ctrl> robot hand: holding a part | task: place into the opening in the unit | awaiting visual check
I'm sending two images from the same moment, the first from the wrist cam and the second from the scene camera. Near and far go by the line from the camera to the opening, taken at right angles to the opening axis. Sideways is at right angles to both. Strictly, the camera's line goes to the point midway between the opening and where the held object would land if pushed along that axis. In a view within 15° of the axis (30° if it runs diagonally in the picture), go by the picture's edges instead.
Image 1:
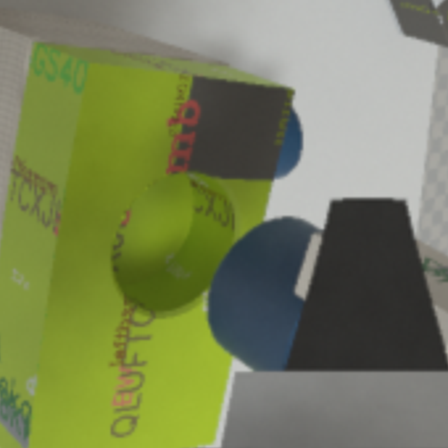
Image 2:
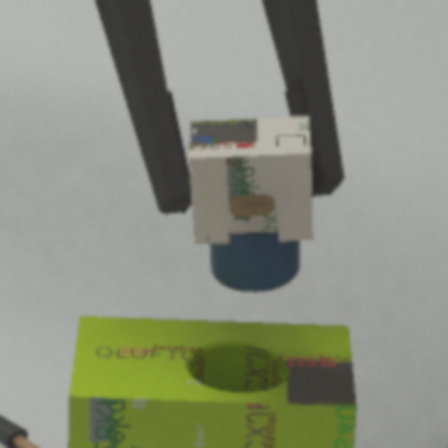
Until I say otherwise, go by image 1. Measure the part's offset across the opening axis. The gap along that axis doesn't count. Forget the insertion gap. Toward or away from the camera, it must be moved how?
Away from the camera
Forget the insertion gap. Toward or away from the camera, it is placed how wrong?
Too much toward the camera
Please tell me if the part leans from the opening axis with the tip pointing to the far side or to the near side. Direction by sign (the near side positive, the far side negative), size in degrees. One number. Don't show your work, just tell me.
6
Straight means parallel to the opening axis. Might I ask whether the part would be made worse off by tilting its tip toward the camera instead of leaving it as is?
Yes
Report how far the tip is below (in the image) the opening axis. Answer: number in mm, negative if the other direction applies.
-1.7
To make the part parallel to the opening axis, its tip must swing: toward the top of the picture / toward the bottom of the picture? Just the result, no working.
Down
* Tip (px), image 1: (262, 283)
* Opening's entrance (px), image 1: (178, 245)
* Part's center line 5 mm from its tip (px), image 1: (283, 296)
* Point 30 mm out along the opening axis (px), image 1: (281, 305)
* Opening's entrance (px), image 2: (238, 366)
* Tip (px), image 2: (255, 269)
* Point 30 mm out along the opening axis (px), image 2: (243, 269)
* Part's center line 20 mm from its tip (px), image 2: (252, 206)
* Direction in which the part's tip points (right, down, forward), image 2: [0.05, 0.90, 0.42]
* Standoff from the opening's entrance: 28.2 mm
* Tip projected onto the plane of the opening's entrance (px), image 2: (251, 360)
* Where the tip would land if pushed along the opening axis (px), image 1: (166, 227)
